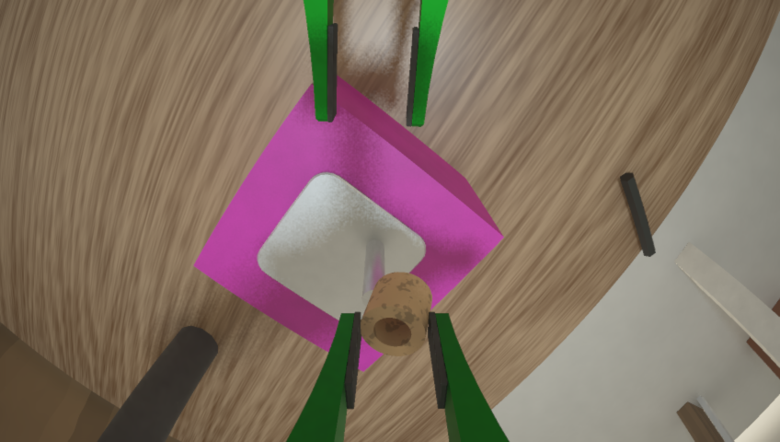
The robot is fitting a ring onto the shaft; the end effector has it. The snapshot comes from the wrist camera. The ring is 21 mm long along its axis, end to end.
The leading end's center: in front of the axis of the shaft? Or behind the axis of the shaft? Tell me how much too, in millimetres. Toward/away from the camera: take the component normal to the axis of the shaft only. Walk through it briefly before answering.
Leading end at (402, 296), shaft at (373, 299)
Gap along the axis ≈ 9.8 mm
Pushed straight on, it lands at (401, 282)
Its miss has a component of 16.4 px toward the viewer
Scale that way ≈ 2.02 px/mm
Offset = 16.4 / 2.02 = 8.1 mm
=> in front, 8.1 mm
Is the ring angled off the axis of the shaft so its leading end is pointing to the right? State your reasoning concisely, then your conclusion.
Leading end at (402, 296)
20 mm back along its center line: (392, 330)
If it were straight, that would be at (405, 329)
The difference has a component of 12.6 px to the left
At about 2.94 px/mm, that's 12.6 / 2.94 = 4.3 mm
Its tail end leans asin(4.3 / 20) = 12° that way, so its leading end points to the right
=> yes
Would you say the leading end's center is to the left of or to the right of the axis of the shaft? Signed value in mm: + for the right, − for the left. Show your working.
Leading end at (402, 296), shaft at (373, 299)
Gap along the axis ≈ 9.8 mm
Pushed straight on, it lands at (401, 282)
Its miss has a component of 28.4 px to the right
Scale that way ≈ 2.45 px/mm
Offset = 28.4 / 2.45 = 11.6 mm
=> 11.6
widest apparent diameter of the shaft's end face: 23 px
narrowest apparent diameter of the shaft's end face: 19 px
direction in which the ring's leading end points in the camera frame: [0.19, -0.42, 0.88]
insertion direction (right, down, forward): [-0.02, -0.40, 0.92]
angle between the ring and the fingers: 13 degrees
